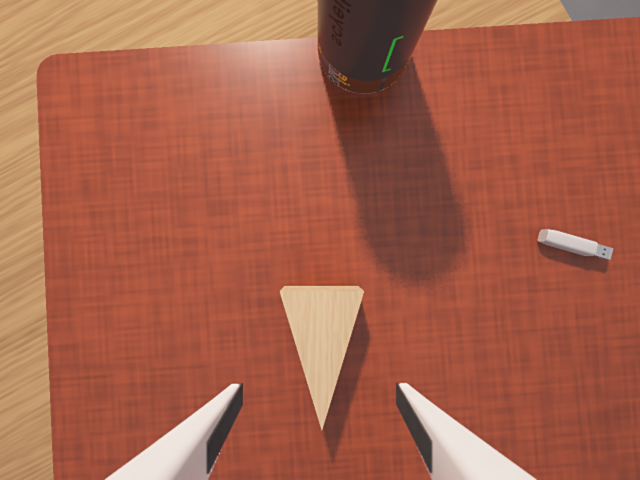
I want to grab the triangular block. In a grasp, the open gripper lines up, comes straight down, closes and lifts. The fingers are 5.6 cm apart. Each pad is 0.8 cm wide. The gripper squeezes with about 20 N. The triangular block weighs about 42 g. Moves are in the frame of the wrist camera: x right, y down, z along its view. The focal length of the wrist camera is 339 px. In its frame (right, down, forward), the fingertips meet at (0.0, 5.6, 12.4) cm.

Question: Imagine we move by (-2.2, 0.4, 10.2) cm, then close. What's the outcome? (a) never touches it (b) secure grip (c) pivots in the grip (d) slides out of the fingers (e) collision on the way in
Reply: e

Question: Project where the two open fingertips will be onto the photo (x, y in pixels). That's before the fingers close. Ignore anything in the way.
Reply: (244, 331) and (328, 330)

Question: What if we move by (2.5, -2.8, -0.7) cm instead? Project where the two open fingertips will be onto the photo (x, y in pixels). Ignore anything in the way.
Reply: (311, 321) and (473, 320)

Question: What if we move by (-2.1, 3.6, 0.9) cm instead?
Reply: (195, 474) and (338, 474)

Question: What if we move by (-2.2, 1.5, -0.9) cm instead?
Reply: (173, 450) and (337, 449)

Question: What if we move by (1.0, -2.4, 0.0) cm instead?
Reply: (269, 328) and (422, 327)

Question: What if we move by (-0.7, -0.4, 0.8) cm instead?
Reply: (230, 373) and (373, 373)

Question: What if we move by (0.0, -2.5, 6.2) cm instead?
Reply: (268, 297) and (370, 296)

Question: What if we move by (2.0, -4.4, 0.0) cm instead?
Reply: (298, 272) and (451, 272)

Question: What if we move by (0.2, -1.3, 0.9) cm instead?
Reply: (253, 351) and (396, 350)
